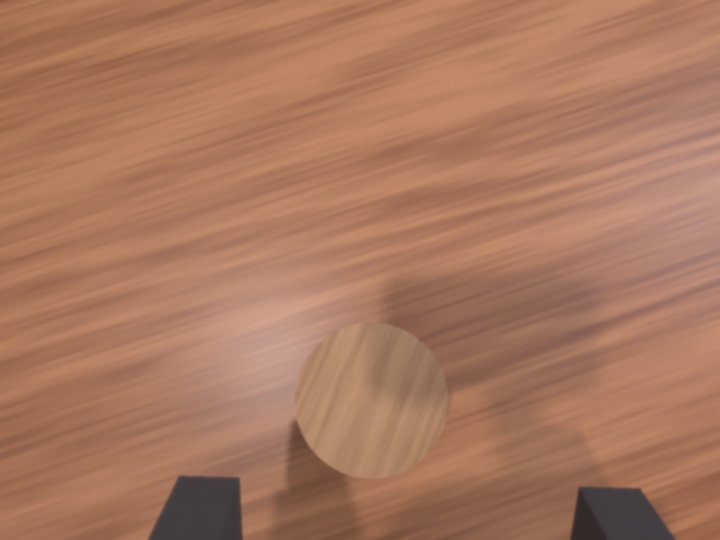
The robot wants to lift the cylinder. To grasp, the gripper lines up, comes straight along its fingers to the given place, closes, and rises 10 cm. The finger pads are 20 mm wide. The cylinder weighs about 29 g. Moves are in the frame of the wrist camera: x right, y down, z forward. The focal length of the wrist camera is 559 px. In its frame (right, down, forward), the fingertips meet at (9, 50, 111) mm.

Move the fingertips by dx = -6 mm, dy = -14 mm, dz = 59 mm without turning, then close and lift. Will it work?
Yes.
